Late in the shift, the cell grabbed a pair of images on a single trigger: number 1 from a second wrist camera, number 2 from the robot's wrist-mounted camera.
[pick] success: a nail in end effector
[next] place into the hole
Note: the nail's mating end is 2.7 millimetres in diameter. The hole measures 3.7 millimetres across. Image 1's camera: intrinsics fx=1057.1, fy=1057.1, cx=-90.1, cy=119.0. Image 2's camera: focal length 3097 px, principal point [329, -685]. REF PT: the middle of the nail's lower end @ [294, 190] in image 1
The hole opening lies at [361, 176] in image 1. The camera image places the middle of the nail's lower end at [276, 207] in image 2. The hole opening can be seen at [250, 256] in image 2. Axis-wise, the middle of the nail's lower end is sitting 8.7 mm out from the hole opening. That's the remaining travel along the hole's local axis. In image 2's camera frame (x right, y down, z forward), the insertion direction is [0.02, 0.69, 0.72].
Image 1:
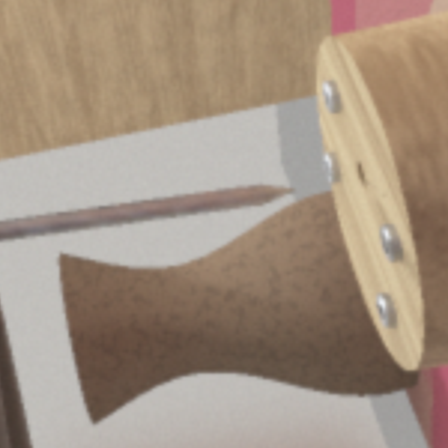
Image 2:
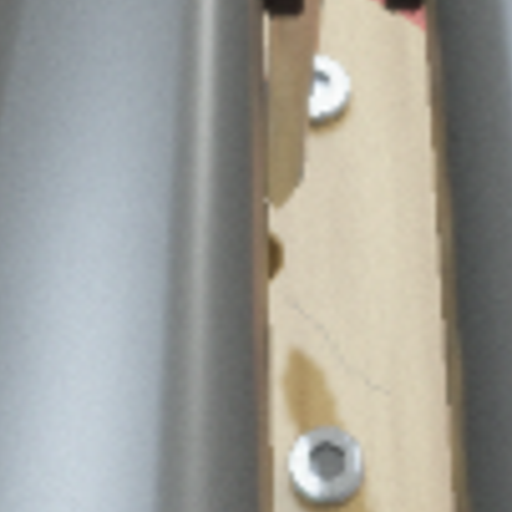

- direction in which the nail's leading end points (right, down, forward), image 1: [0.98, -0.15, -0.13]
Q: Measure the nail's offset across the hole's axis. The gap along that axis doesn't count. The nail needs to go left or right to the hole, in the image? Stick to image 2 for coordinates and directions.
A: Left
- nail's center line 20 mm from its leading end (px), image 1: [136, 212]
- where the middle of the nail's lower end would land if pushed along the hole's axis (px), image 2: [281, 278]
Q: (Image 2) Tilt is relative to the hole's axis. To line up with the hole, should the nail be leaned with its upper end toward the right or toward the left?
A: Its upper end should be leaned toward the left.
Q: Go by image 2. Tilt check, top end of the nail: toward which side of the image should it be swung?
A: Left
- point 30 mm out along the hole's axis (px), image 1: [127, 220]
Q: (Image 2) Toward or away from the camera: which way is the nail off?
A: Toward the camera
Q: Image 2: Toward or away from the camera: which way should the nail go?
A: Away from the camera
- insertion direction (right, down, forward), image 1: [0.96, -0.21, -0.20]
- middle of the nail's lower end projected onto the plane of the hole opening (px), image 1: [365, 176]
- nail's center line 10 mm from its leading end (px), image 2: [285, 120]
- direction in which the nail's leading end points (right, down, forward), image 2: [-0.06, 0.69, 0.72]
